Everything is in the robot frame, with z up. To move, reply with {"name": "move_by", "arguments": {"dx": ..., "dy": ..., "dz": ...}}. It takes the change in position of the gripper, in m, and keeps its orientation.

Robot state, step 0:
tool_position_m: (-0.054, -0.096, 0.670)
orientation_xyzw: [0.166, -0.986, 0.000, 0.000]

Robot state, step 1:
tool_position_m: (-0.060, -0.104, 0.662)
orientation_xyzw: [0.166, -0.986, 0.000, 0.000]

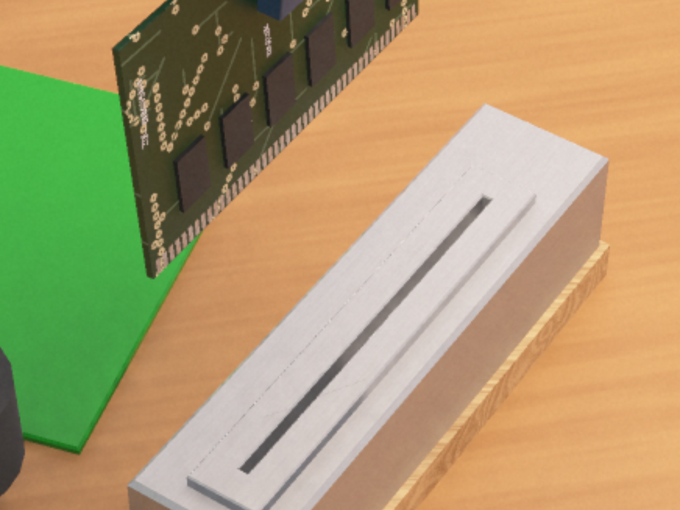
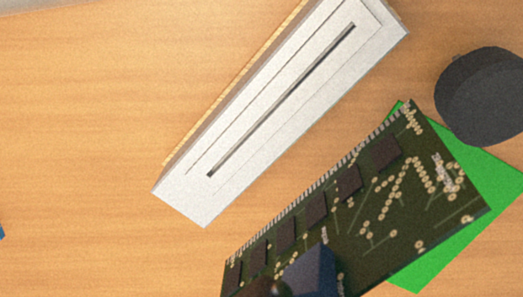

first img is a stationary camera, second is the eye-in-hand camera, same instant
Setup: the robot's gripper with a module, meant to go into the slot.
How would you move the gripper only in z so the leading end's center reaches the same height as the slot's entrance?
{"name": "move_by", "arguments": {"dx": 0.000, "dy": 0.000, "dz": -0.044}}
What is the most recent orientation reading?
[0.166, -0.986, 0.000, 0.000]
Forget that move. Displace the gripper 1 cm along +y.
{"name": "move_by", "arguments": {"dx": 0.000, "dy": 0.010, "dz": 0.000}}
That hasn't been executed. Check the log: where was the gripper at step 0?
(-0.054, -0.096, 0.670)
